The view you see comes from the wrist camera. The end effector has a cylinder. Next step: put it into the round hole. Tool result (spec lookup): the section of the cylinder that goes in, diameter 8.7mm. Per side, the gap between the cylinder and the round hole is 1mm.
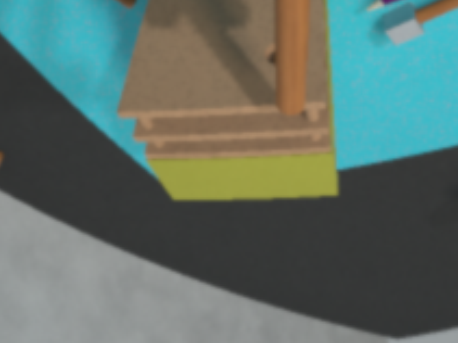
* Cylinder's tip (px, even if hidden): (290, 105)
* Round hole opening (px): (279, 52)
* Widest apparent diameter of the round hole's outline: 30 px
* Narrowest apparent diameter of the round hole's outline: 22 px
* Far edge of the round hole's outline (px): (277, 42)
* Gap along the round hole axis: 12.0 mm
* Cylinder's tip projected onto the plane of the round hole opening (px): (295, 127)
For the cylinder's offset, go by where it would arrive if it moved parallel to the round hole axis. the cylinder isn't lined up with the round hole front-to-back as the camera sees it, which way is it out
forward, toward the camera
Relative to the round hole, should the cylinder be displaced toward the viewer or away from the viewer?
Away from the viewer
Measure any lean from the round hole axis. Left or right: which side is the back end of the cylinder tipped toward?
Right
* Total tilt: 8.3°
